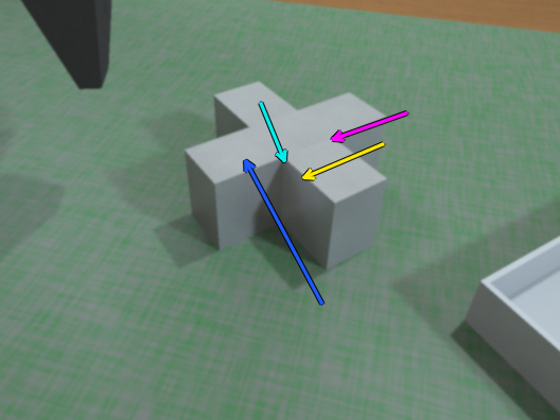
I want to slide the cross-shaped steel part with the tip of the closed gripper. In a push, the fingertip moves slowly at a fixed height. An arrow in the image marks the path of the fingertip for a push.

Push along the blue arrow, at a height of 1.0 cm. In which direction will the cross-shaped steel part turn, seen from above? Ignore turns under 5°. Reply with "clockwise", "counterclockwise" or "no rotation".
clockwise
